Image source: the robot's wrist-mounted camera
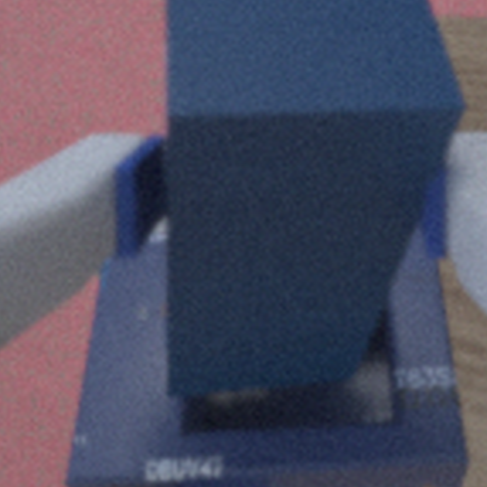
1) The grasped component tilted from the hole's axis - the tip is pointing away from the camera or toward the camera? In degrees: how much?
Away, 2°
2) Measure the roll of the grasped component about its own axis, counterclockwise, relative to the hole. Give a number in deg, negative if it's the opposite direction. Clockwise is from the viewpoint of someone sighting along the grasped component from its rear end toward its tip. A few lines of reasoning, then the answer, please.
Across its tip, its midline runs from (165, 342) to (344, 326)
Matched to the hole, that would run from (166, 332) to (345, 335)
So it's rolled about 6° counterclockwise
Answer: 6
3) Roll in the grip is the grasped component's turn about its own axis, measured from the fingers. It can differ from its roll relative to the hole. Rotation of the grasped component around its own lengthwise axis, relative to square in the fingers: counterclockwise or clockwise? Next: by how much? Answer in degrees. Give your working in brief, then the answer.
Across its tip, its midline runs from (165, 342) to (344, 326)
Square in the fingers, that would run from (167, 327) to (345, 340)
So it's rolled about 9° counterclockwise
Answer: Counterclockwise, 9°
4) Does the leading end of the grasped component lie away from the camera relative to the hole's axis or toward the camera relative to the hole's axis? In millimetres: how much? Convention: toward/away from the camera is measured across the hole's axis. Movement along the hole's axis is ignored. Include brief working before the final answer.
Tip at (257, 334), hole at (292, 355)
Gap along the axis ≈ 3.3 mm
Pushed straight in, it lands at (258, 342)
Its miss has a component of 20.8 px away from the camera
Scale that way ≈ 5.31 px/mm
Offset = 20.8 / 5.31 = 3.9 mm
Answer: Away, 3.9 mm
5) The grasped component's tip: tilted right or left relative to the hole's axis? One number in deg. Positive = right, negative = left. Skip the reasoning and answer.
-9
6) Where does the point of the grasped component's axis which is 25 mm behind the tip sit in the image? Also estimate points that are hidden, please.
(269, 266)
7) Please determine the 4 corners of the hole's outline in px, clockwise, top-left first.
(195, 300), (387, 289), (400, 418), (185, 430)
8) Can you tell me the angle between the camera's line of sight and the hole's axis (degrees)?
23°
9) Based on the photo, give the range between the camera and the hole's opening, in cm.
15.7 cm
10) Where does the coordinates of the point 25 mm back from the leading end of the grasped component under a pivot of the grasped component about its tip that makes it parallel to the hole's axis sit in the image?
(243, 265)
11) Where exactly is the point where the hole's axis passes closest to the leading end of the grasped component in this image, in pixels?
(291, 348)
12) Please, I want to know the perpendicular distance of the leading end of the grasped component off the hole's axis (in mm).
6.8 mm
